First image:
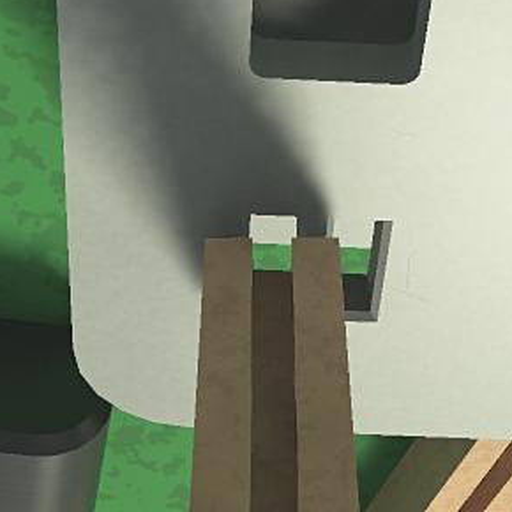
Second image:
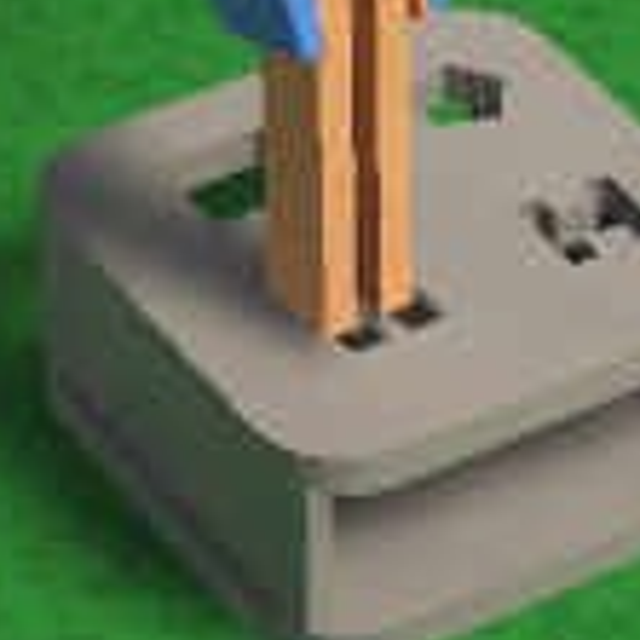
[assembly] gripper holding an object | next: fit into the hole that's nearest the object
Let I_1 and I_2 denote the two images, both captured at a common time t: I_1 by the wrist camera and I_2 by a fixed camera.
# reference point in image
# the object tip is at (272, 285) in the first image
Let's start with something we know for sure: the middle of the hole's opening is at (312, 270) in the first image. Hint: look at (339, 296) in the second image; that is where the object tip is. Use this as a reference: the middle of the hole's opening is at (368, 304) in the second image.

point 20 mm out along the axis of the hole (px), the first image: (318, 480)
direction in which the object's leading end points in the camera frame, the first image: [-0.01, -0.52, 0.85]
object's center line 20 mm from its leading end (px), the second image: (336, 140)
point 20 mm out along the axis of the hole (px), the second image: (368, 152)
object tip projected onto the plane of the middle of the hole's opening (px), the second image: (339, 313)
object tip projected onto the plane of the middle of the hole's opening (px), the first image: (272, 266)

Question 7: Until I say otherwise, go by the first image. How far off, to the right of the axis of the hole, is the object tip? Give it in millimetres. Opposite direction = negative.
-3.4

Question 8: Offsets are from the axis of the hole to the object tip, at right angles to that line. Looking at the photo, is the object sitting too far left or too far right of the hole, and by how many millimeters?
Too far left, 3.4 mm

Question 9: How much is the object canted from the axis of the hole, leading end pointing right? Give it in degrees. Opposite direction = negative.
-1

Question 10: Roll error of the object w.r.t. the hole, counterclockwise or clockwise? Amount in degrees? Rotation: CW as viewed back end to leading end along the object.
4° counterclockwise

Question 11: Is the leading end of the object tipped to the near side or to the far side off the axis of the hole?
far side

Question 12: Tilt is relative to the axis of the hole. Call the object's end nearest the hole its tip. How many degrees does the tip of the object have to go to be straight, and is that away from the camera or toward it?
2°, toward the camera

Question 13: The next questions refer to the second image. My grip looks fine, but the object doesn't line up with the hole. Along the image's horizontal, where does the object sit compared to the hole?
To the left of it.

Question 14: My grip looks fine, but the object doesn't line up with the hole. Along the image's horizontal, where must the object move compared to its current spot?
To the right of it.
